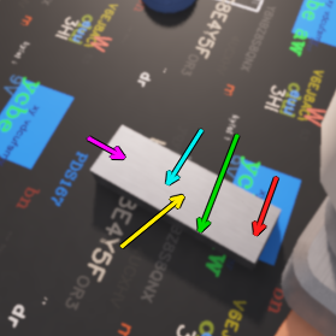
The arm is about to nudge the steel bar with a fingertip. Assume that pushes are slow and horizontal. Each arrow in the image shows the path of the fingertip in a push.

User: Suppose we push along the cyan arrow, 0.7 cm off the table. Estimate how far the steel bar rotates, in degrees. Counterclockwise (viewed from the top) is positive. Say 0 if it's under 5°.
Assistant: 23

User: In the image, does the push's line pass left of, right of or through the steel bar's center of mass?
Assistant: Left of it

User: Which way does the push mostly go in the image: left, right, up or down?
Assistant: down

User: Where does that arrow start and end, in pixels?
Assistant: From [201, 130] to [168, 182]
